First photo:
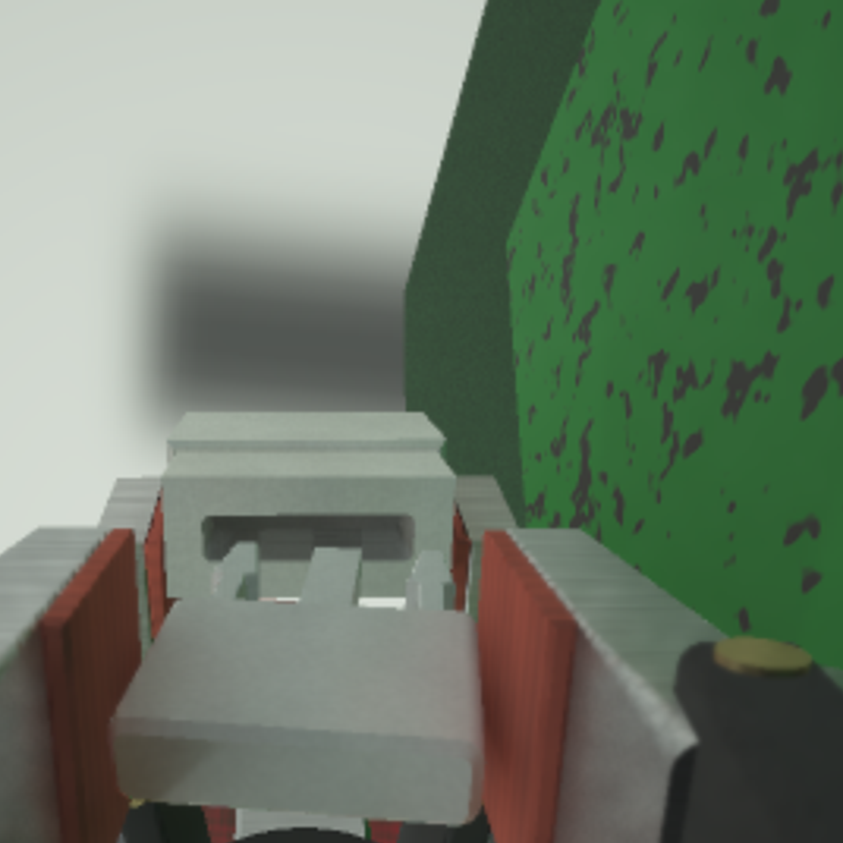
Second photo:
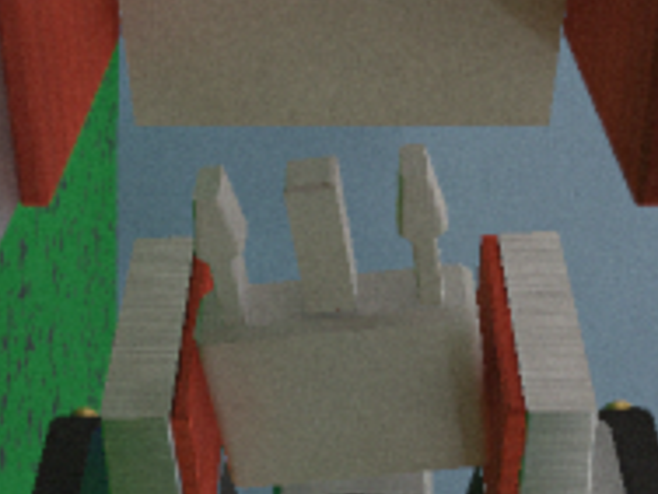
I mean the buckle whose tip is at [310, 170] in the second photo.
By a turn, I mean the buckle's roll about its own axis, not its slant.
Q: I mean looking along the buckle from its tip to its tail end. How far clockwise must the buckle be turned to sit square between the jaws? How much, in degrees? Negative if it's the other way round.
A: -1
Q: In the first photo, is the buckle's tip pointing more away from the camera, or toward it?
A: Away
